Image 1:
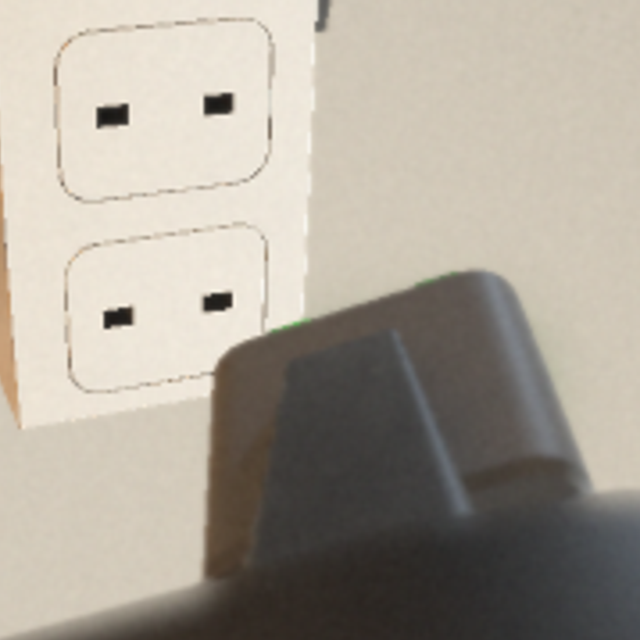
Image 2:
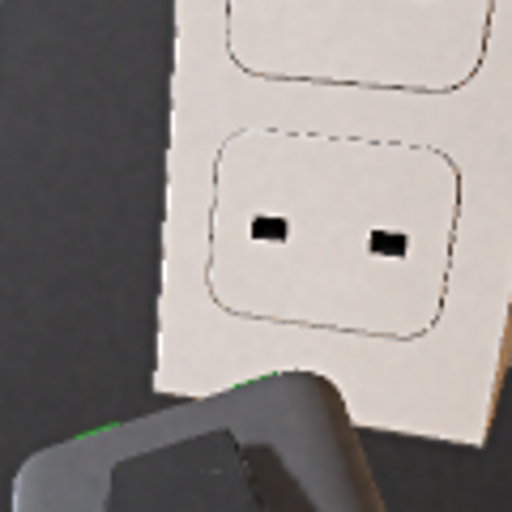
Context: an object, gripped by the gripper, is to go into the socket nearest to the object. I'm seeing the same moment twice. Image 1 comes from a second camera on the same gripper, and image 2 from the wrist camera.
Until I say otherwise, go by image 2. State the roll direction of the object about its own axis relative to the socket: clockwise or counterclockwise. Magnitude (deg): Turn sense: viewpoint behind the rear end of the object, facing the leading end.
21° counterclockwise
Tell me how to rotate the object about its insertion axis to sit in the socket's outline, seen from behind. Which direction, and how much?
Clockwise, 21 degrees
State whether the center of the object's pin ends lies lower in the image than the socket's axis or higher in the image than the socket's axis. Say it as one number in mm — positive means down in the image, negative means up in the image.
-1
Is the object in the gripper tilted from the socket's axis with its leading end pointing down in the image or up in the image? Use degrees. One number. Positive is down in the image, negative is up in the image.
-2
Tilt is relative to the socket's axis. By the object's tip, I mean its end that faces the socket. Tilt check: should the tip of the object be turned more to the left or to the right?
right
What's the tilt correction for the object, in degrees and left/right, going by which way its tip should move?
21° right
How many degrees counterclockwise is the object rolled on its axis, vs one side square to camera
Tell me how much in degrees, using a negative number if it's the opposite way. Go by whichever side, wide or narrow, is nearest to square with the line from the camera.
11
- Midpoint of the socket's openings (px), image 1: [166, 109]
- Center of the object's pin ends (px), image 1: [365, 311]
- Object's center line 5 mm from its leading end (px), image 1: [368, 327]
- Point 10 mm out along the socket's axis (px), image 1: [182, 125]
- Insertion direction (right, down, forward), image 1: [-0.33, -0.53, 0.78]
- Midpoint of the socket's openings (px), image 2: [328, 236]
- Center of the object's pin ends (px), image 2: [178, 415]
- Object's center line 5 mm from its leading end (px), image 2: [180, 432]
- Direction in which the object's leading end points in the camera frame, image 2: [0.02, -0.53, 0.85]
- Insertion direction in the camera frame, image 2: [0.37, -0.47, 0.80]
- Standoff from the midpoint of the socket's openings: 89 mm
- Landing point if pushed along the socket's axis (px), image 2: [318, 229]
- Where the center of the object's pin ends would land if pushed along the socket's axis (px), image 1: [175, 113]
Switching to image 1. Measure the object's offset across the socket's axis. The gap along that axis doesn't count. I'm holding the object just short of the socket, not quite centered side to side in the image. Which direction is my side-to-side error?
Rightward.
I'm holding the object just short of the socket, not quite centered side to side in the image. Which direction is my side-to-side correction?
Leftward.
